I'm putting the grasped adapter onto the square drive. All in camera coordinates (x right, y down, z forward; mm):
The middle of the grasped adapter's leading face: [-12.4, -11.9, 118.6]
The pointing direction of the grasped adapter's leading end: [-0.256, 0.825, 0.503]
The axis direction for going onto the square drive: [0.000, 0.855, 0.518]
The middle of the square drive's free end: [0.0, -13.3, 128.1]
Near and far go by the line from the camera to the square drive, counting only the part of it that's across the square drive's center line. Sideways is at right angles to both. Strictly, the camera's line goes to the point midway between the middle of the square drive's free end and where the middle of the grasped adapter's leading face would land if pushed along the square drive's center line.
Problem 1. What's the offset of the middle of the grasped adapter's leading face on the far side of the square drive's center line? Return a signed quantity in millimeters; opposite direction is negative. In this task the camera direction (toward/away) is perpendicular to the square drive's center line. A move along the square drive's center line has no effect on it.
-8.1
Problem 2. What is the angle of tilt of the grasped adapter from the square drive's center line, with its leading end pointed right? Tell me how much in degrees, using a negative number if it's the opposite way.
-14.8
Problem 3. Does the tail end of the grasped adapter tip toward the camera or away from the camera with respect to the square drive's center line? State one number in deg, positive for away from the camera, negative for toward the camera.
-1.0
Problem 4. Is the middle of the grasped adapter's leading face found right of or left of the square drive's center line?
left
